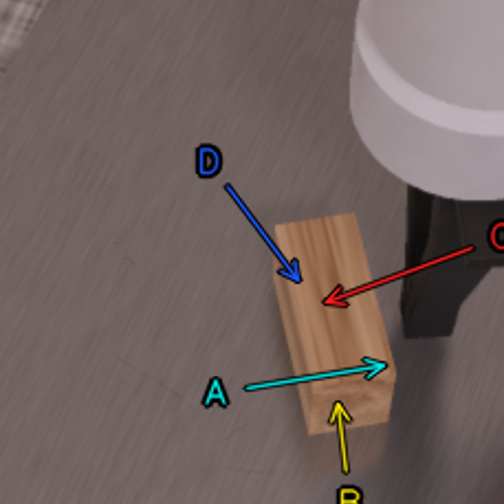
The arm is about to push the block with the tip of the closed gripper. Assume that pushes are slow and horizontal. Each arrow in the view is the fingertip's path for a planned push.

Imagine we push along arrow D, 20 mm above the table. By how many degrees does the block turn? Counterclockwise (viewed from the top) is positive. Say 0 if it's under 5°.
0
